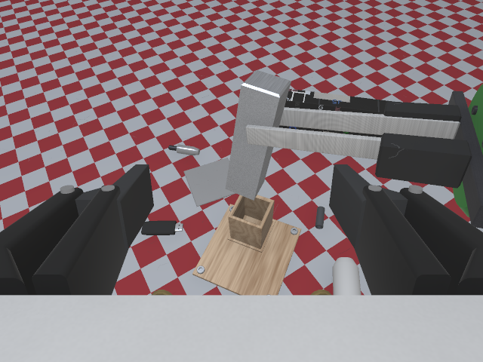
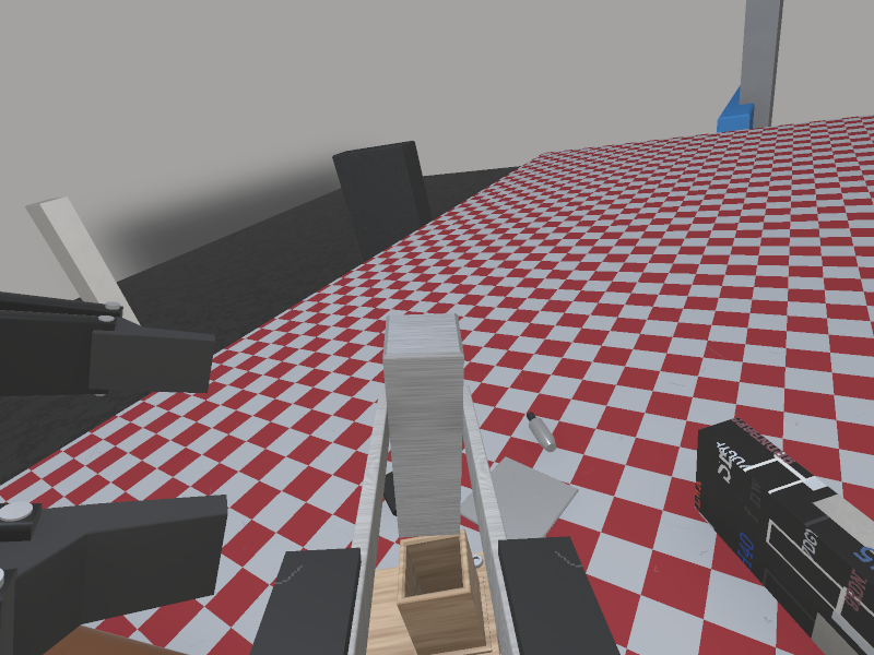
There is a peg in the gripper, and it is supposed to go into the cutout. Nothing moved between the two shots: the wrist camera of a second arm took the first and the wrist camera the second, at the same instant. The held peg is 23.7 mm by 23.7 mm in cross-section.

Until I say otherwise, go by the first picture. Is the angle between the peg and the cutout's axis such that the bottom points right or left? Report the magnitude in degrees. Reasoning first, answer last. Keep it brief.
Bottom at [245, 186]
50 mm back along its center line: [256, 134]
If it were straight, that would be at [243, 140]
The difference has a component of 12.6 px right
At about 1.5 px/mm, that's 12.6 / 1.5 = 8.4 mm
Its top leans asin(8.4 / 50) = 10° that way, so its bottom points left
Answer: 10 degrees left

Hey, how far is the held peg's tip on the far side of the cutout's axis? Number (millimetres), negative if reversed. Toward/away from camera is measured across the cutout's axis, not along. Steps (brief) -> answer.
The first picture: bottom at [245, 186], cutout at [251, 208]
The second picture: bottom at [428, 511], cutout at [432, 563]
Let g be the gap along the axis, d the offset away from the first picture's camera, and s the offset to the right in the first picture
s ≈ -5.1 mm
In the first picture it looks 17.2 mm out along the axis: 0.54 g + 0.84 d + 0.02 s = 17.2
In the second picture it looks 5.2 mm across the axis (right is positive): 0.99 d + 0.14 s = 5.2
Solving: g = 22.7 mm, d = 6.0 mm
Answer: 6.0

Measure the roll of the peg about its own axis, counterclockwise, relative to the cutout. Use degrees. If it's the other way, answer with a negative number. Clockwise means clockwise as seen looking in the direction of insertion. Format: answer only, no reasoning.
1

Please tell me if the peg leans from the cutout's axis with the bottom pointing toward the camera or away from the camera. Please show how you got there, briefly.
Bottom at [245, 186]
50 mm back along its center line: [256, 134]
If it were straight, that would be at [243, 140]
The difference has a component of 7.5 px away from the camera
At about 1.06 px/mm, that's 7.5 / 1.06 = 7.1 mm
Its top leans asin(7.1 / 50) = 8° that way, so its bottom points toward the camera
Answer: Toward
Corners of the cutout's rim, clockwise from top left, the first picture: [244, 192], [270, 201], [259, 224], [232, 214]
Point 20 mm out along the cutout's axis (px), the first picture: [251, 194]
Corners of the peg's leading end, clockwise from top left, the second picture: [403, 490], [452, 488], [456, 533], [402, 536]
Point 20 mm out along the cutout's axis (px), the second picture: [421, 531]
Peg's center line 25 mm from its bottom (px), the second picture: [427, 470]
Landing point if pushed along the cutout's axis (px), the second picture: [440, 547]
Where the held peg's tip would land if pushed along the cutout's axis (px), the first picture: [245, 202]
